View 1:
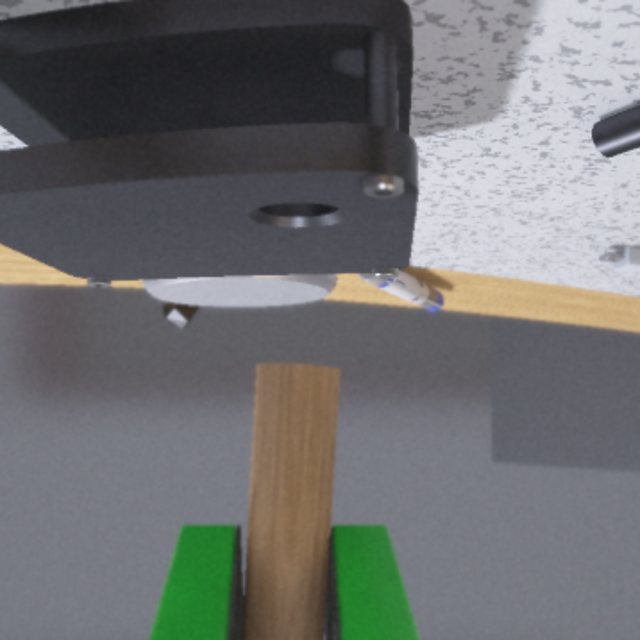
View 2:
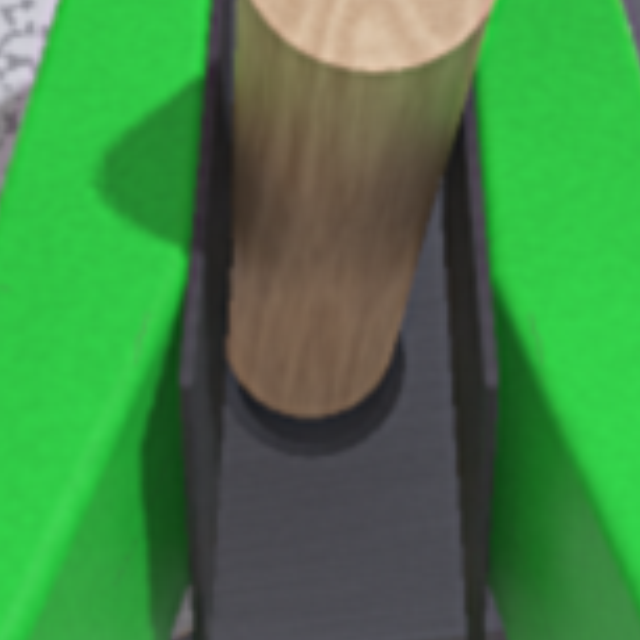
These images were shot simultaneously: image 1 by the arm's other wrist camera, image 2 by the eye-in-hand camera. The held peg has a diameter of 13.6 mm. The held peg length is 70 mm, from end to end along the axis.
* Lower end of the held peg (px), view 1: [298, 367]
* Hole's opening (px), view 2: [311, 361]
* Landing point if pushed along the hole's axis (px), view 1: [298, 208]
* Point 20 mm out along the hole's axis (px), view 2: [308, 295]
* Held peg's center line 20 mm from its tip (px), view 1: [291, 489]

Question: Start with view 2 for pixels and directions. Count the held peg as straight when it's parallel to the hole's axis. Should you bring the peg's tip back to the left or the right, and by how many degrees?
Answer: The right, 3°

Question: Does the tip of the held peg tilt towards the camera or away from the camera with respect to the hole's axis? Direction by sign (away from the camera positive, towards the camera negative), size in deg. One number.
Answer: 1
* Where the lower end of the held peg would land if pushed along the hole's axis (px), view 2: [312, 416]
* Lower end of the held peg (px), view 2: [309, 330]
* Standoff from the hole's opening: 27 mm

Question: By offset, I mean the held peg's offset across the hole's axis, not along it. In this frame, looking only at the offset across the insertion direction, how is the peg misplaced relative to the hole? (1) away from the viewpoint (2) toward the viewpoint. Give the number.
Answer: 2

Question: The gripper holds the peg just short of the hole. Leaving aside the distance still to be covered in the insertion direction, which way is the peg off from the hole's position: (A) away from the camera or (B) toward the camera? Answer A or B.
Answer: B
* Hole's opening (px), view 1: [298, 215]
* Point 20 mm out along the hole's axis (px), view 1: [299, 329]
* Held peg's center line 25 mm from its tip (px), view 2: [325, 228]
